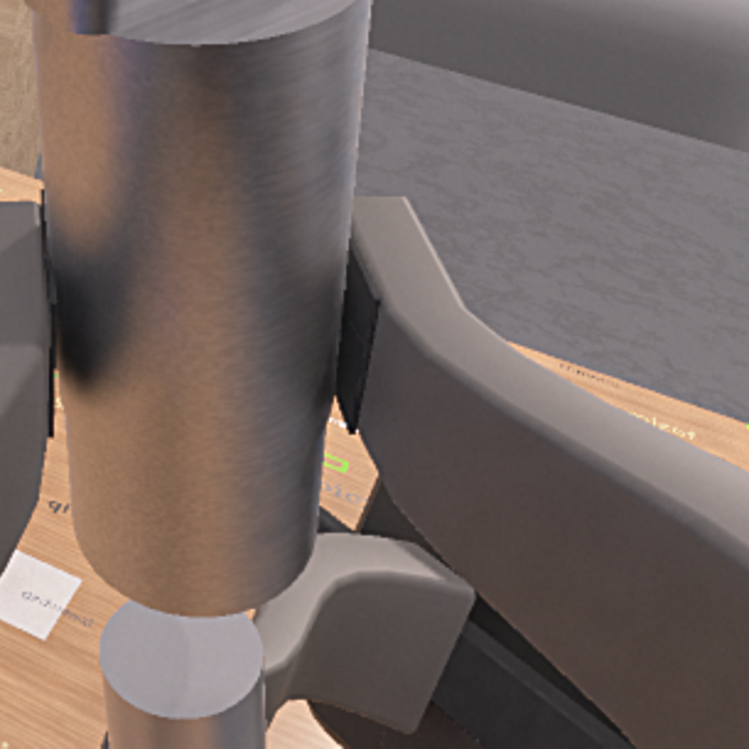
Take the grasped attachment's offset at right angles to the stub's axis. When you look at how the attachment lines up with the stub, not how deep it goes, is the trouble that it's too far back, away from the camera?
No
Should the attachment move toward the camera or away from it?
away
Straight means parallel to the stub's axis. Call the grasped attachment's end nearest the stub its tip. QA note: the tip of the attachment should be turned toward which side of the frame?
Right
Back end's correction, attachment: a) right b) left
b
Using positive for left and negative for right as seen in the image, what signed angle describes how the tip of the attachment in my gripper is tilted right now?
3°
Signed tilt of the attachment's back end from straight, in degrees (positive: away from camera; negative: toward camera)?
-8°
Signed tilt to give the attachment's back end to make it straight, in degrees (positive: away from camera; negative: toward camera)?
+8°
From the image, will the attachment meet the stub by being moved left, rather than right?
Yes
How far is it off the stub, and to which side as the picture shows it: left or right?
2.2 mm to the right
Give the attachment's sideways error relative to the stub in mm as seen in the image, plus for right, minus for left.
+2.2 mm
